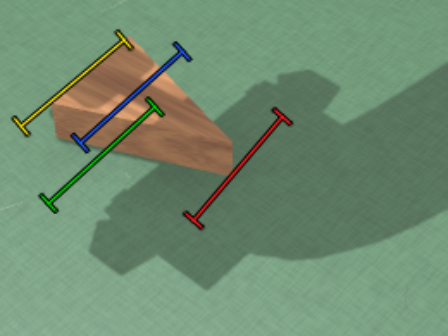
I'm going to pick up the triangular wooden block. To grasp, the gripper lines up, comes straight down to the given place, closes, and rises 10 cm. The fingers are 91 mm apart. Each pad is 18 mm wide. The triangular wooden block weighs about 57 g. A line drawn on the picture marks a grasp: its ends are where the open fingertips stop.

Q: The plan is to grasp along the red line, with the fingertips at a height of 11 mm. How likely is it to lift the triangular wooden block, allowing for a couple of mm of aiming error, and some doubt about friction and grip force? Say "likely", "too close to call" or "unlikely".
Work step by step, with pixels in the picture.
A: Open fingertips: [193, 220] and [282, 116]
Way in: clear.
The fingers overlap it by 17 mm from their tips.
Width at the pads: 2 mm
Once gripped, the pads press on it about 20° from head-on.
Weight: about 57 g
Center of mass: [137, 109], 64 mm horizontally from the middle of where it's gripped
The pads can hold that.
Answer: likely
